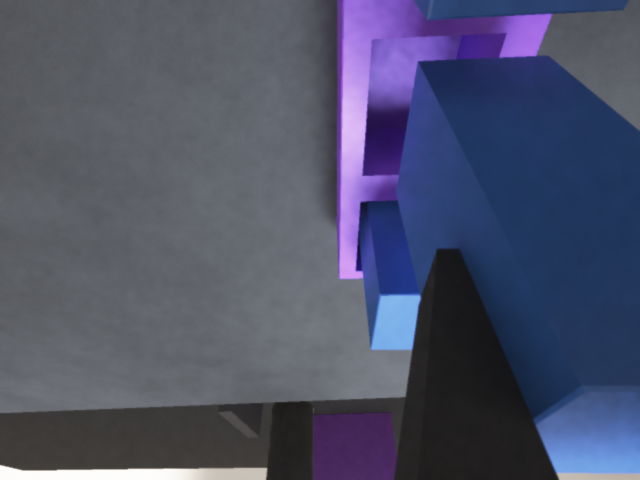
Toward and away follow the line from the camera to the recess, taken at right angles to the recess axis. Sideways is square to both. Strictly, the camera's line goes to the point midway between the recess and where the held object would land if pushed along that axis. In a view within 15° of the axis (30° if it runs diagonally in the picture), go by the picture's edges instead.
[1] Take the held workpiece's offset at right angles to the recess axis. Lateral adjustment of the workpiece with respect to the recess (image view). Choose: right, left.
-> Left
